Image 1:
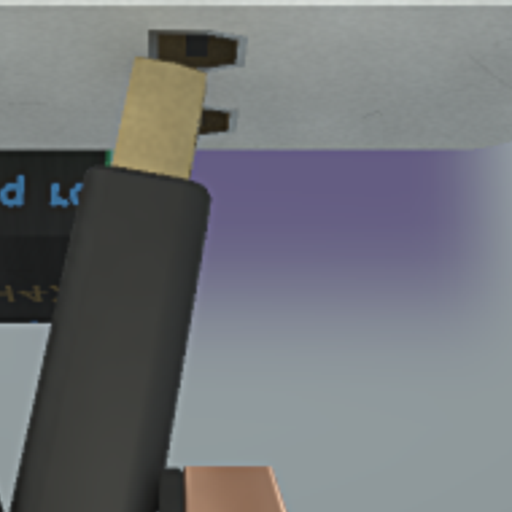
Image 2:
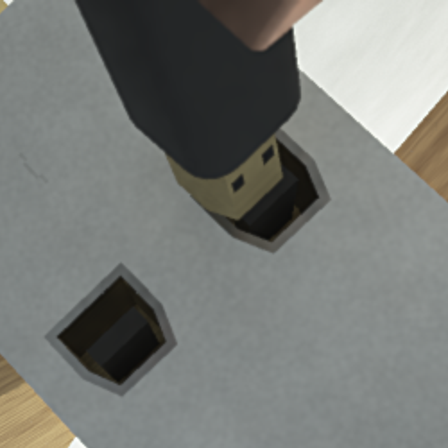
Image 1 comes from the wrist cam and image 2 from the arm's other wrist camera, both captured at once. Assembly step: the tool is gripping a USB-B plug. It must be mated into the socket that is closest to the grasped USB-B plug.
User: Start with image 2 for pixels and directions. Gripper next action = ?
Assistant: Swing the USB-B plug's rear end 7° right and 7° toward the camera, pivoting on its tip. Move the USB-B plug 3.0 mm right and 0.8 mm toward the camera. Then slide it straight in.
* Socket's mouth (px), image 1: [197, 51]
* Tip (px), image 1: [171, 76]
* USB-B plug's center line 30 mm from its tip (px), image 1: [111, 377]
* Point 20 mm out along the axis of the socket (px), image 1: [199, 246]
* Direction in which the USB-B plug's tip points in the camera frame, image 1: [0.18, -0.86, 0.47]
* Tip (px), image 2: [234, 177]
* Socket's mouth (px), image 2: [265, 191]
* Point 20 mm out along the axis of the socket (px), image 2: [270, 91]
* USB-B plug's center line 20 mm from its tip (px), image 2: [193, 40]
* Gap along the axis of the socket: 2.0 mm
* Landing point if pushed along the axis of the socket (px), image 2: [234, 185]
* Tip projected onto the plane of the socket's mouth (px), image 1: [171, 58]
